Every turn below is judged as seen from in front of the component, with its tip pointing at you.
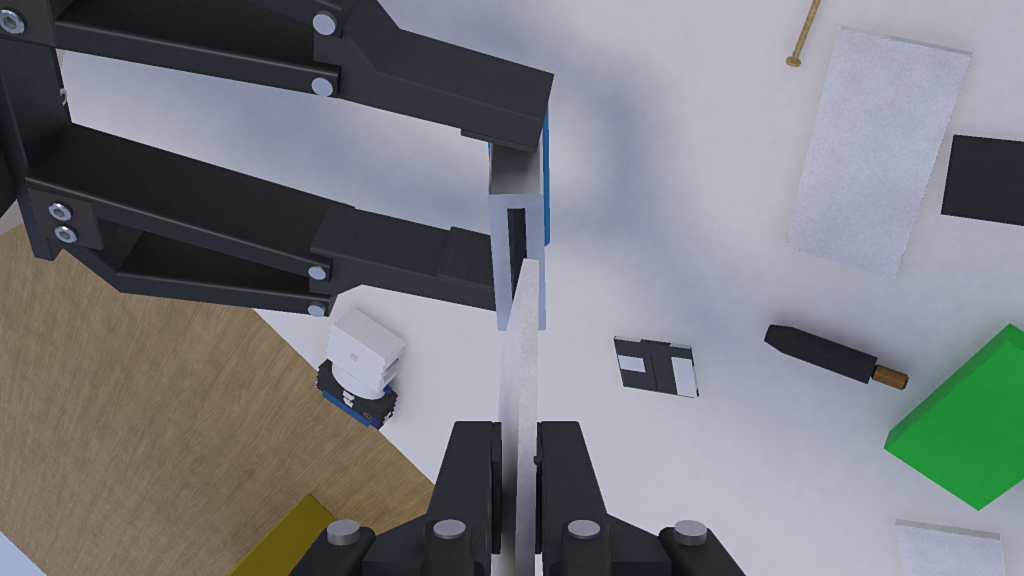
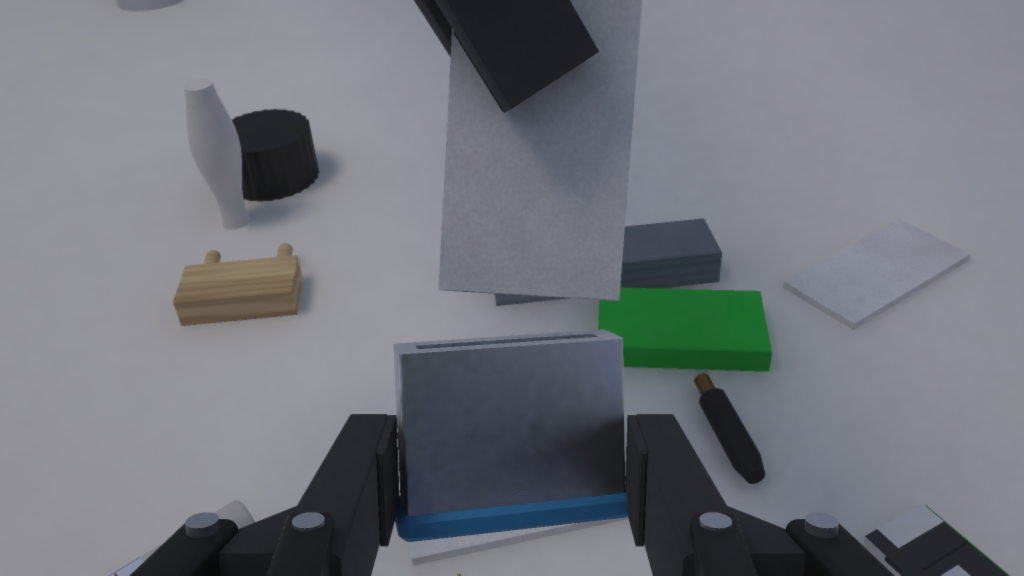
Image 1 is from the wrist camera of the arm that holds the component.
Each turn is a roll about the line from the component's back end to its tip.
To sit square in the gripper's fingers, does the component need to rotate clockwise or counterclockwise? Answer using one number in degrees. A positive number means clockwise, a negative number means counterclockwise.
9

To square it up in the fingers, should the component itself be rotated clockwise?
yes
